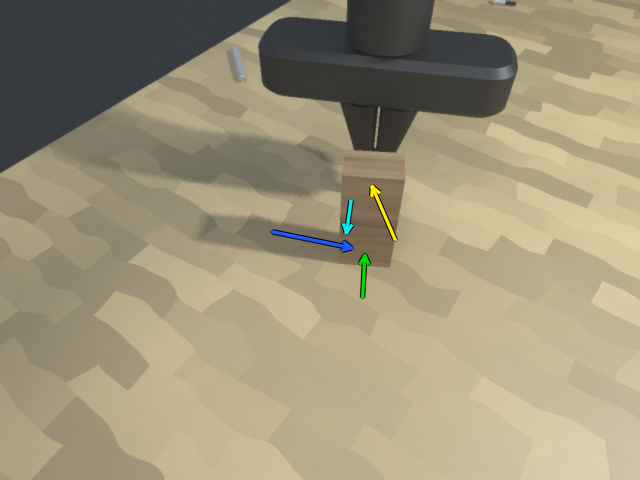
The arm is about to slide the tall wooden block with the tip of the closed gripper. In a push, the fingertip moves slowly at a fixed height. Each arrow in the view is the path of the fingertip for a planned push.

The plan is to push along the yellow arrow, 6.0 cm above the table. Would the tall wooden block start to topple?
Yes
